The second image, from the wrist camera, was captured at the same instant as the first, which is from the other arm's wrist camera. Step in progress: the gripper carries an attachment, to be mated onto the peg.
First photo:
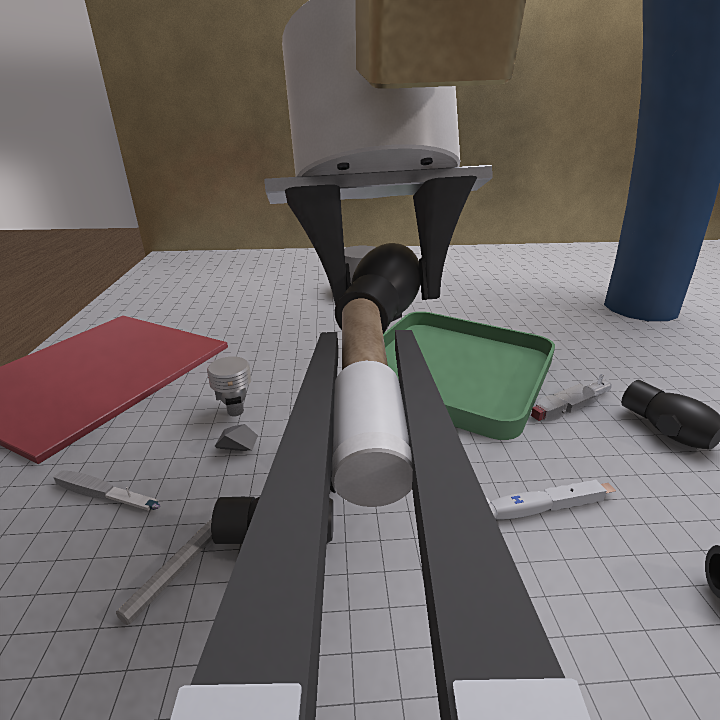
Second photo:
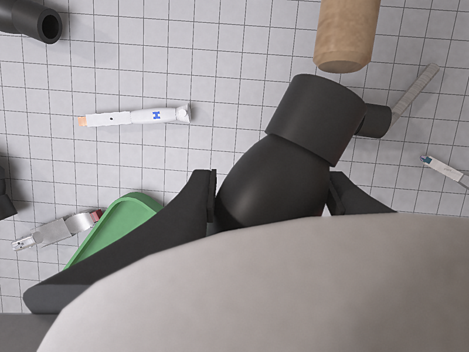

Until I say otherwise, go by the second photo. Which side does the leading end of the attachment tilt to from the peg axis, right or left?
Right
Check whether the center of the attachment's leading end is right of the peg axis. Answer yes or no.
No
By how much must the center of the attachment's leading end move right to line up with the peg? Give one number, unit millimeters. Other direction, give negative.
1.8
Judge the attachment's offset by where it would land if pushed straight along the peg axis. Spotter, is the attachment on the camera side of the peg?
No
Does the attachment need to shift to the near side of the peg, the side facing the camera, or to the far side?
near
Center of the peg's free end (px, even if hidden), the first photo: (360, 313)
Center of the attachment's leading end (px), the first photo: (360, 317)
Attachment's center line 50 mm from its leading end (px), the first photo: (393, 271)
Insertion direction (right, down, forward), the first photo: [0.04, 0.55, -0.83]
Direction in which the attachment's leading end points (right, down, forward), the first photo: [-0.33, 0.53, -0.79]
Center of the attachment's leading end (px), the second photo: (328, 94)
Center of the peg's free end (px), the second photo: (339, 67)
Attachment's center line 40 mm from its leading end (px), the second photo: (262, 214)
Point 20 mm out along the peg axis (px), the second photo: (328, 142)
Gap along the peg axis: 6.2 mm
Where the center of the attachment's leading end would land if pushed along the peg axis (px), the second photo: (332, 72)
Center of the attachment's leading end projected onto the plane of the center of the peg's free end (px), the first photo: (361, 325)
